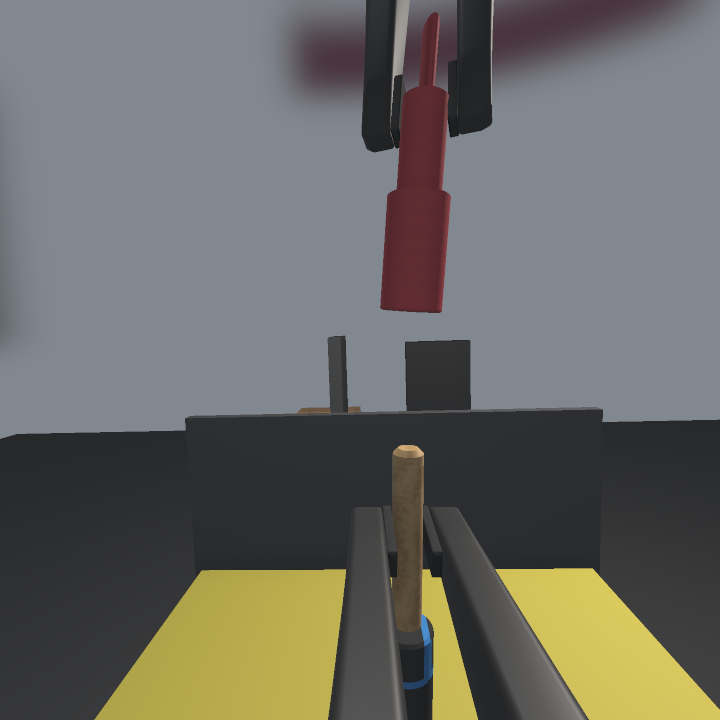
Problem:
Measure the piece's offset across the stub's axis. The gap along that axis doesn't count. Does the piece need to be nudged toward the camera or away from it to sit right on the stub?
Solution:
Toward it

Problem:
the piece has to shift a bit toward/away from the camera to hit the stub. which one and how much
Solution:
toward, 8 mm

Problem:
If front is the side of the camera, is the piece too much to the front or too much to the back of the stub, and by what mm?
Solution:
Too much to the back, 8 mm.

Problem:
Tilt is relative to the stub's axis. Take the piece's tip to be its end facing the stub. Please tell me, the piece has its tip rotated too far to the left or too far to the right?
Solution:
Too far to the left.
